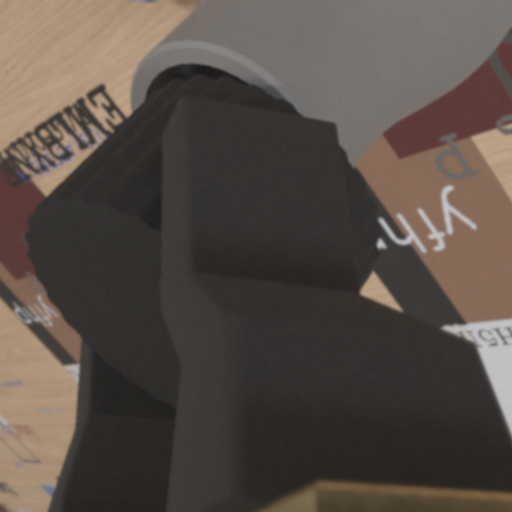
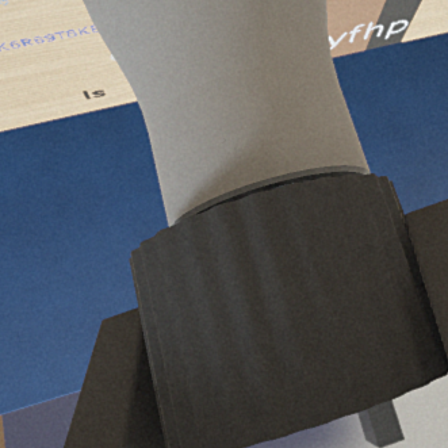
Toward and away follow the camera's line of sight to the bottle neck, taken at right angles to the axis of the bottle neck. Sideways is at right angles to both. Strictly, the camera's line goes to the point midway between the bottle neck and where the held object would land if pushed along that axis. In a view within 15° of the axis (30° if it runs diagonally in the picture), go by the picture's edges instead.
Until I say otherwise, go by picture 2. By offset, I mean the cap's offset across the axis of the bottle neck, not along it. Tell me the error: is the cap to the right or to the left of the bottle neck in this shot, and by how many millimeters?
To the left, 2.1 millimeters

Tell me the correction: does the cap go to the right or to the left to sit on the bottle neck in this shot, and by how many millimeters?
To the right, 2.1 millimeters

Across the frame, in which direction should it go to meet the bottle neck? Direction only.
right

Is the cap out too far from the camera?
No

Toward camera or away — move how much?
8.0 mm away from the camera.
